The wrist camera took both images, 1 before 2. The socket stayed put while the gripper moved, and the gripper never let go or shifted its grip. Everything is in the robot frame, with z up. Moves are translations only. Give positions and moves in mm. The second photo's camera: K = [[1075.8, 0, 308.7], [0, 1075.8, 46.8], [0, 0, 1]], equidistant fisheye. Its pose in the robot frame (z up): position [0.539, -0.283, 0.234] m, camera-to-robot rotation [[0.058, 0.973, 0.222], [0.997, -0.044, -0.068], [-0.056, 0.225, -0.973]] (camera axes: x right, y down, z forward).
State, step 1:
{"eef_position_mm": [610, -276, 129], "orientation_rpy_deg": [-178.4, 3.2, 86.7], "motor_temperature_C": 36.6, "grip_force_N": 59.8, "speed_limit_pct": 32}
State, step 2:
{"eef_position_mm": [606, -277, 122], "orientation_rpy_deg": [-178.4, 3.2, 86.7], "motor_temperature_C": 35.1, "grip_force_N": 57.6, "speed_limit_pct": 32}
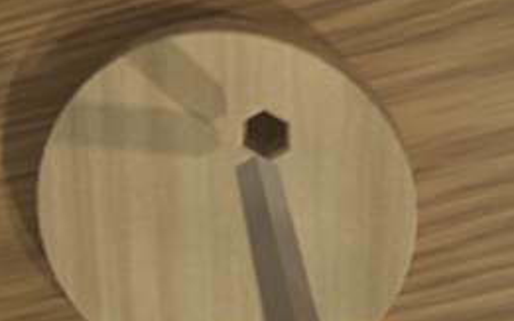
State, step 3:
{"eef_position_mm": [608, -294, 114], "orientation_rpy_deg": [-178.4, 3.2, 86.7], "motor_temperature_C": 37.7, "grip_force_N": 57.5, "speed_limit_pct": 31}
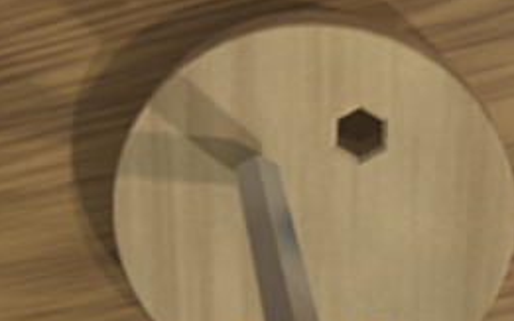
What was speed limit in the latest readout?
31%
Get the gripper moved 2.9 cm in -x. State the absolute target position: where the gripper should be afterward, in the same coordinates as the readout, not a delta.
[579, -294, 114]
